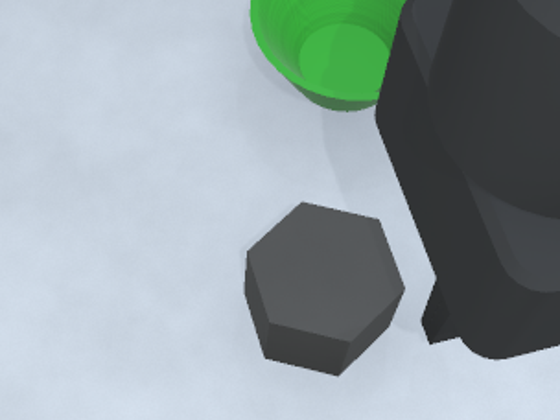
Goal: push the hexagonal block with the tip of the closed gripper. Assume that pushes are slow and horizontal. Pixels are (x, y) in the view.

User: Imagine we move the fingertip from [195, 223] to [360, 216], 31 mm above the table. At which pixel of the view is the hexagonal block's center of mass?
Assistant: [320, 290]

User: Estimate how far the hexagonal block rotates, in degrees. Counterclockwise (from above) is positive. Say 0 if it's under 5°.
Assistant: -35
